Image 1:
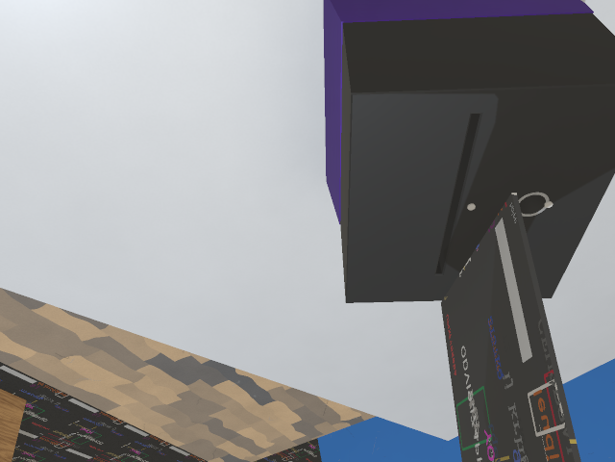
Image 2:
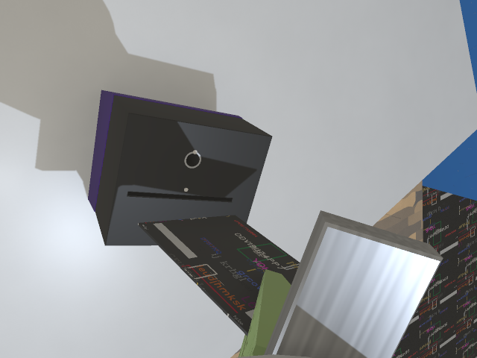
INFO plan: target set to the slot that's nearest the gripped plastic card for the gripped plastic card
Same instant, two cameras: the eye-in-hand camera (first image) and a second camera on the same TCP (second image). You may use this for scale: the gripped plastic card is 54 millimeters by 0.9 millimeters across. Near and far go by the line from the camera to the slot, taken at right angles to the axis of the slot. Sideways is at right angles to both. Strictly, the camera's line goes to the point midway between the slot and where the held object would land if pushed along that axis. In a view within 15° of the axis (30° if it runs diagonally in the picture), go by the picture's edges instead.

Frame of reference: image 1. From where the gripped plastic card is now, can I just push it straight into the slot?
No. Swing the gripped plastic card's tail end 6° right and 14° closer to the camera, pivoting on its tip. Turn it 2° counterclockwise, as seen from its tail end. Shift the gripped plastic card 3.5 mm farther from the camera. Then slide it straight in.
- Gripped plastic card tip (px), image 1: (470, 258)
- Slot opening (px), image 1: (454, 206)
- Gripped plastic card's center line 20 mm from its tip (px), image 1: (485, 346)
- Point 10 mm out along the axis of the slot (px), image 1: (463, 234)
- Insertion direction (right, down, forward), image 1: [0.00, -0.71, 0.70]
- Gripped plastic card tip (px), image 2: (191, 219)
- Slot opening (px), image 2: (184, 197)
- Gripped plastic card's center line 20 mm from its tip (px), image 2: (218, 242)
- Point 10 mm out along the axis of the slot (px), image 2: (190, 206)
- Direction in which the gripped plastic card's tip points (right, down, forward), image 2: [-0.64, -0.41, 0.65]
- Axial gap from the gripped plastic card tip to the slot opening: 20.7 mm
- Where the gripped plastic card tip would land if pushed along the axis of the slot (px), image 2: (177, 199)
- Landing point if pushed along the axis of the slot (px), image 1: (451, 197)

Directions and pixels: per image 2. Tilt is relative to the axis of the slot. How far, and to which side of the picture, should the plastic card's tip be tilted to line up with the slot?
10° to the right

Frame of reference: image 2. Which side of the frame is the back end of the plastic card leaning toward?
Right
